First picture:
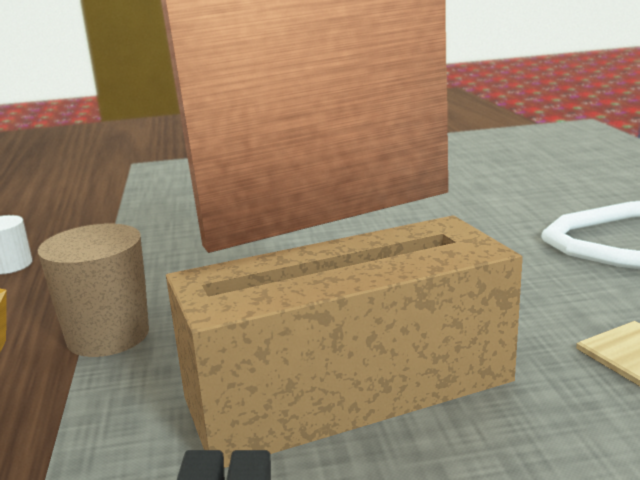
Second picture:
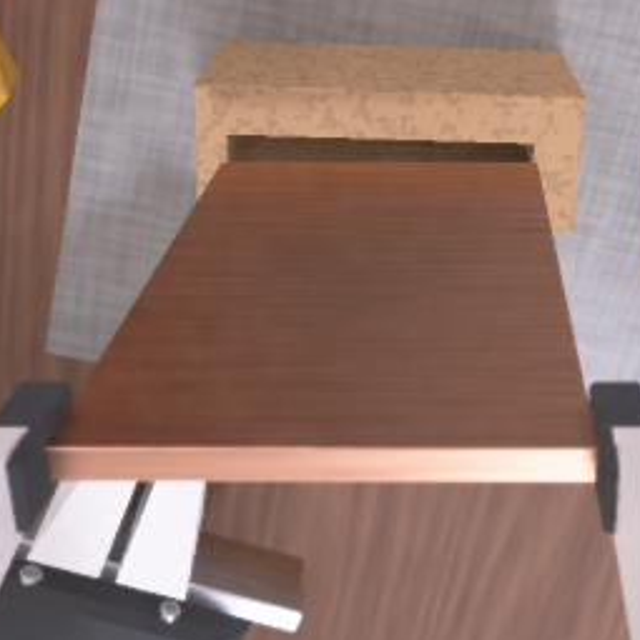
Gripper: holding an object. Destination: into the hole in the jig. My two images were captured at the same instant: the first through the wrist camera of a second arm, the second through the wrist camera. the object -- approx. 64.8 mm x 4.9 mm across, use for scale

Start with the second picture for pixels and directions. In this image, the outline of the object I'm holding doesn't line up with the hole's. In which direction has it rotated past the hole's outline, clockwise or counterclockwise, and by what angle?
Counterclockwise, 3°.
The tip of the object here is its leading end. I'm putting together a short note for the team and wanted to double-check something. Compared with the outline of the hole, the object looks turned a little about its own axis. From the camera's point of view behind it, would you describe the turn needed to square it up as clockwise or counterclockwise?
Clockwise
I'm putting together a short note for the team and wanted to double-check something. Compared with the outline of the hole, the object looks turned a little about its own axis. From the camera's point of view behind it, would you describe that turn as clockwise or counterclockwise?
Counterclockwise
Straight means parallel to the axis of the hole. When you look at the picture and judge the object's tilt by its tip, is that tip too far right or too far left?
The tip is too far right.
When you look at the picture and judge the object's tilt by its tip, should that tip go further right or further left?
The tip should go further left.
